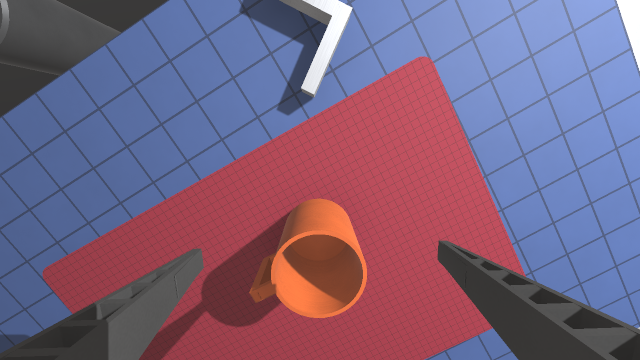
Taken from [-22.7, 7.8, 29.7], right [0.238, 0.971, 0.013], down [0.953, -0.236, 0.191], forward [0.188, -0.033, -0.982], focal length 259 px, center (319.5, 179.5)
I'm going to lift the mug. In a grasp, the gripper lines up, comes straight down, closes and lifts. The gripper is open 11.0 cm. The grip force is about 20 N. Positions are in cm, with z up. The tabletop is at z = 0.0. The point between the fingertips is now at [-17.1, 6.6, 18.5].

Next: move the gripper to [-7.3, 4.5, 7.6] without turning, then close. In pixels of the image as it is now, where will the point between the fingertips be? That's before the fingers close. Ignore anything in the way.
[321, 298]

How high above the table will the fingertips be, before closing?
7.6 cm

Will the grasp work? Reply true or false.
false
